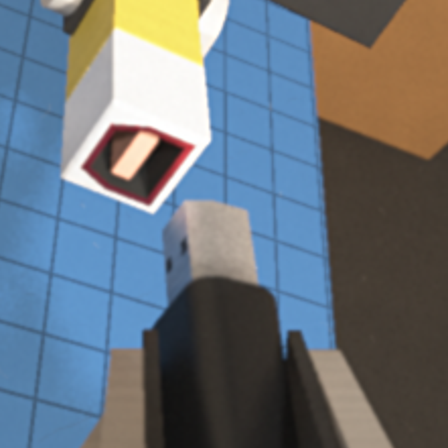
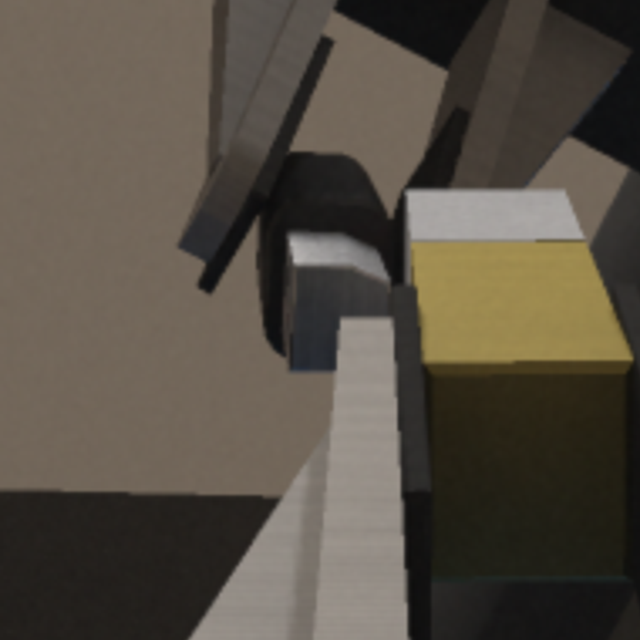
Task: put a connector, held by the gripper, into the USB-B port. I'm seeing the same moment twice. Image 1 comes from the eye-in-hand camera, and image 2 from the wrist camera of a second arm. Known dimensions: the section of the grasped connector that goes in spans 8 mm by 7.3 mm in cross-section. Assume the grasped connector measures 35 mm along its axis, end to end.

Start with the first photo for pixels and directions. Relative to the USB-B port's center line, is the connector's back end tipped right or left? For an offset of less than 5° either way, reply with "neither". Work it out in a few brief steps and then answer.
Tip at [201, 221]
20 mm back along its center line: [219, 381]
If it were straight, that would be at [213, 368]
The difference has a component of 5.9 px right
At about 10.1 px/mm, that's 5.9 / 10.1 = 0.6 mm
Its back end leans asin(0.6 / 20) = 2° that way, so its tip points left
=> neither

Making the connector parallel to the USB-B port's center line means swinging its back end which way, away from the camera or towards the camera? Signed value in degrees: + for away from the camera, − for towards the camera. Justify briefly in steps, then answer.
If it were straight, the connector would be seen about 45° from end-on
It's seen about 52° from end-on
Its back end leans 52 - 45 = 7° away from the camera, so its tip points towards the camera
=> -7

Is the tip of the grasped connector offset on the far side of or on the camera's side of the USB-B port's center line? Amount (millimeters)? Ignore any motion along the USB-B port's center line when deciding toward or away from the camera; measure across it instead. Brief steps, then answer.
The first photo: tip at [201, 221], USB-B port at [134, 161]
The second photo: tip at [340, 319], USB-B port at [484, 271]
Let g be the gap along the axis, d the offset away from the first photo's camera, and s the offset to the right in the first photo
s ≈ 7.1 mm
In the first photo it looks 6.9 mm out along the axis: 0.67 g + 0.74 d - 0.03 s = 6.9
In the second photo it looks -1.2 mm out along the axis: 0.31 g - 0.68 d + 0.66 s = -1.2
Solving: g = 0.7 mm, d = 9.0 mm
=> Far side, 9.0 mm
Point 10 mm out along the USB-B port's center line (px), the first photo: [135, 228]
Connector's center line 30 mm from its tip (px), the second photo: [316, 233]
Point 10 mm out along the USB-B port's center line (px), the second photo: [476, 232]
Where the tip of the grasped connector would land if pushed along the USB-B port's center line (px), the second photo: [340, 322]
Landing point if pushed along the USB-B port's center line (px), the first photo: [201, 217]

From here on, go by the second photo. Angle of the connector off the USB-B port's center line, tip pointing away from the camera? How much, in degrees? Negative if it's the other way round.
-4

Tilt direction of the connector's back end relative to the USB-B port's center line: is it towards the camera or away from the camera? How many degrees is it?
Away, 4°
